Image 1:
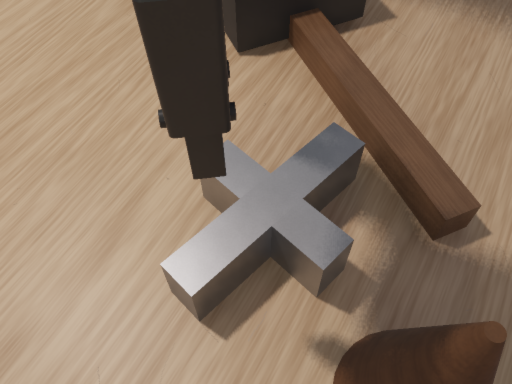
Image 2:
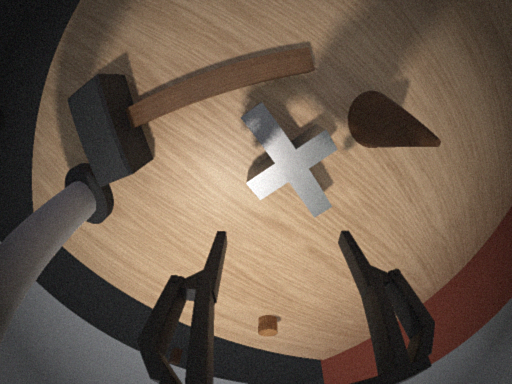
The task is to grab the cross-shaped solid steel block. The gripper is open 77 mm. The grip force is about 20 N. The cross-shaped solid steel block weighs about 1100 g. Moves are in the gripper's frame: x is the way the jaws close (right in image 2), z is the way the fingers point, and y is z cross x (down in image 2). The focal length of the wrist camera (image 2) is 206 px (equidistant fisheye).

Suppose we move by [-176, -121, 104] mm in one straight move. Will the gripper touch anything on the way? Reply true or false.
true

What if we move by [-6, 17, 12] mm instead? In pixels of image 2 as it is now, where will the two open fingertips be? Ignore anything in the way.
[222, 245] and [323, 244]

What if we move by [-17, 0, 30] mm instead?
[210, 213] and [307, 214]
